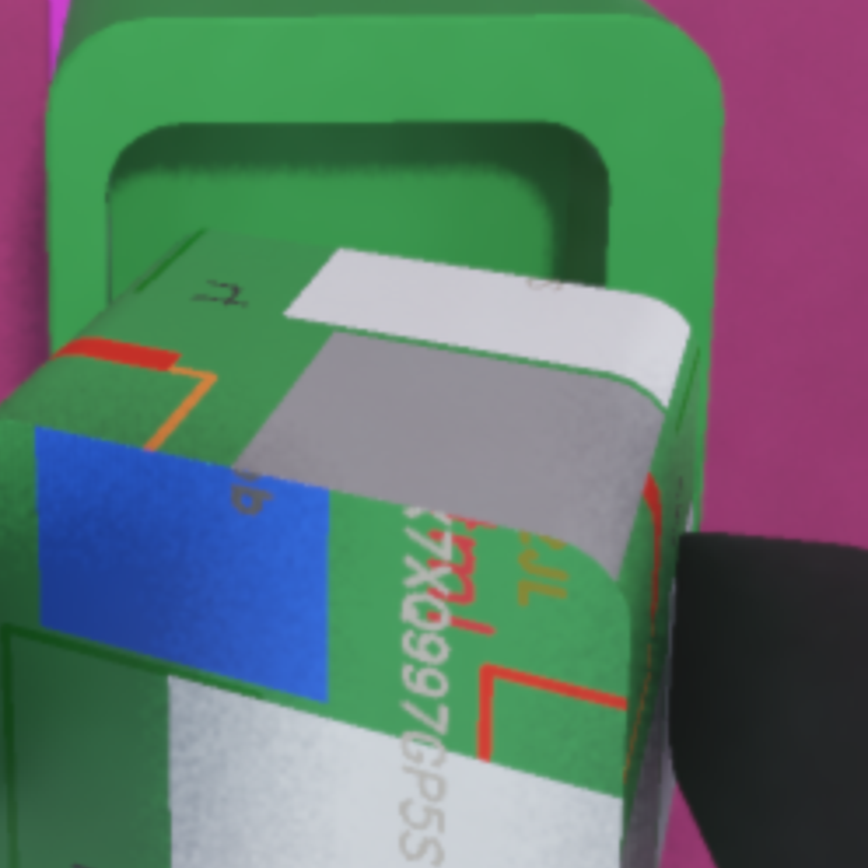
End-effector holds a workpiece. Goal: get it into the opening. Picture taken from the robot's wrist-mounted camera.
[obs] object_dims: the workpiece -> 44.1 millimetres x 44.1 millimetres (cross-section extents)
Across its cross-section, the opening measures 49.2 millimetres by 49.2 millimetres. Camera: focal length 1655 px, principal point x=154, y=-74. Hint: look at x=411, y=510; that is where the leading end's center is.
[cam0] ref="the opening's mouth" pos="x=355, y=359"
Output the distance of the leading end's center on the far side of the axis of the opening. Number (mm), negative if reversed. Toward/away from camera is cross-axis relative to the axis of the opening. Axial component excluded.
0.4
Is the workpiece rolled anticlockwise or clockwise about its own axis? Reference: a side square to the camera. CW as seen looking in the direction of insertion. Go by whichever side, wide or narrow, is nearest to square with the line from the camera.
anticlockwise
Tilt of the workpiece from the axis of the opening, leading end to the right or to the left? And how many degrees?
23° right
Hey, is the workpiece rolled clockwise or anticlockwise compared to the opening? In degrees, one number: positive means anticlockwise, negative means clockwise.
0
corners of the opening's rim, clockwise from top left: x=104, y=123, x=613, y=119, x=593, y=583, x=111, y=586
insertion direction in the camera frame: [0.00, -0.18, 0.98]
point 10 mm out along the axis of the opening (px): x=368, y=406
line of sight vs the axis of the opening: 26°
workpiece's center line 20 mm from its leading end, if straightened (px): x=454, y=660
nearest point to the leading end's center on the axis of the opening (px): x=396, y=509
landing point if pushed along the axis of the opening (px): x=368, y=360
